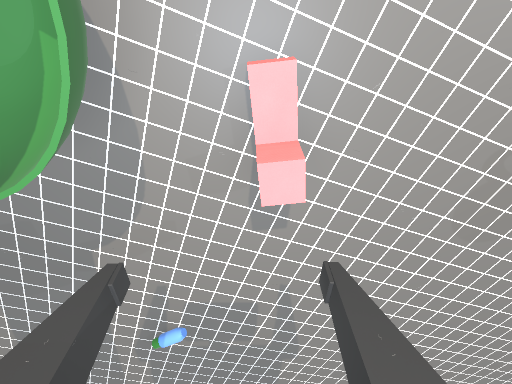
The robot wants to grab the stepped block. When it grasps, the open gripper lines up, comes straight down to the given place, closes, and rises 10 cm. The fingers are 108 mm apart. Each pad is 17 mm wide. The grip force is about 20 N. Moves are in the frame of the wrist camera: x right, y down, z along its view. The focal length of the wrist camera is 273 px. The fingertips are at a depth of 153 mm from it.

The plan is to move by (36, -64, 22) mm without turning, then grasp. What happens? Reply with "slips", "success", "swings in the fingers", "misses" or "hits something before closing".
success
